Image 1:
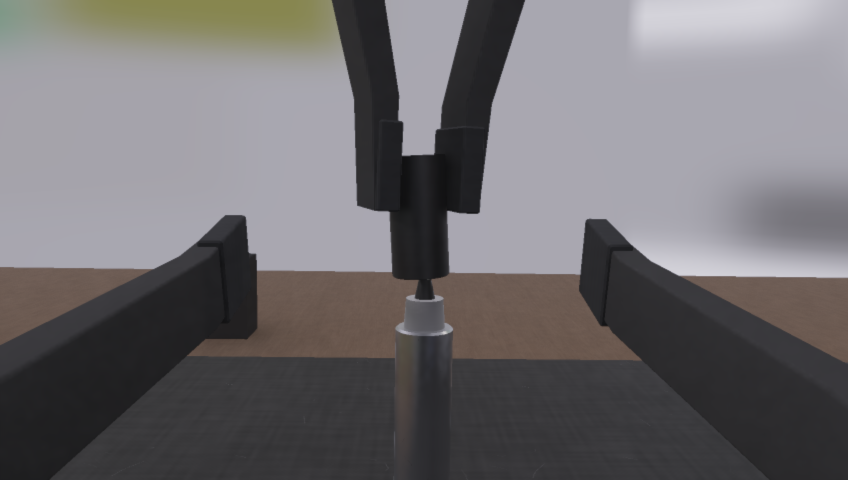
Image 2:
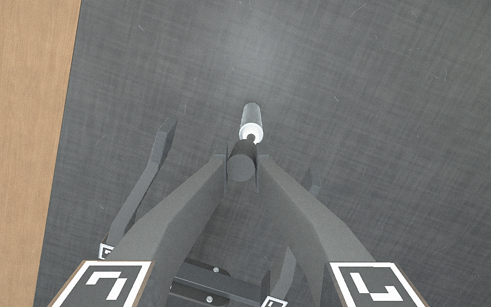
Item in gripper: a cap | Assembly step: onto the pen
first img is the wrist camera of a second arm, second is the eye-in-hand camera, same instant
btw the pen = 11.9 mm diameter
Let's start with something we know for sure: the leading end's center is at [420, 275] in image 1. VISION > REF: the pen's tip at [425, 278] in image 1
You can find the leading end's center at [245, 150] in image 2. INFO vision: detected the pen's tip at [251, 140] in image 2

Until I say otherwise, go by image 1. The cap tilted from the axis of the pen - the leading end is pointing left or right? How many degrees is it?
right, 3°
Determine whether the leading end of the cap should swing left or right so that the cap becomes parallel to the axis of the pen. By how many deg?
left, 3°
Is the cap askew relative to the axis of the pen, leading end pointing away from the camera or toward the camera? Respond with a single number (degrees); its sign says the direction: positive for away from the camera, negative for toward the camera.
0
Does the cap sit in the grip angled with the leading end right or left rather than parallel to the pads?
right
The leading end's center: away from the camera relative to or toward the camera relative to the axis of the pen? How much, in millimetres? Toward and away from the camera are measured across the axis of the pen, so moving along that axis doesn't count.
toward, 7.2 mm
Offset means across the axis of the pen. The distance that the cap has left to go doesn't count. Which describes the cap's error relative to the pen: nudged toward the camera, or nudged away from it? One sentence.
It's nudged toward the camera.
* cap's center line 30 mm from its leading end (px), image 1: [416, 164]
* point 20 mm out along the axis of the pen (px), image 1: [426, 208]
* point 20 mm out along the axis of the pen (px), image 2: [250, 149]
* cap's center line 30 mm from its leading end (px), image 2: [240, 166]
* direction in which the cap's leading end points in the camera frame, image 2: [0.08, -0.29, 0.95]
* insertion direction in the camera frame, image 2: [0.03, -0.31, 0.95]
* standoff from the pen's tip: 2.4 mm
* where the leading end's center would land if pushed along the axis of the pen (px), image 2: [245, 149]
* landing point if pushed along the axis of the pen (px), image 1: [420, 283]
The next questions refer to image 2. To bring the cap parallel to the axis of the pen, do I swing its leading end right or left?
left
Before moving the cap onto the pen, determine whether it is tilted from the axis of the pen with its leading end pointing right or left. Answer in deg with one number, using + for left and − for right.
-3
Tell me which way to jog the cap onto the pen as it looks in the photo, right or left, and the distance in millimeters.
Right, 3.3 millimeters
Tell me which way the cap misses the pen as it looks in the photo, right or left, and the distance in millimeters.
Left, 3.3 millimeters
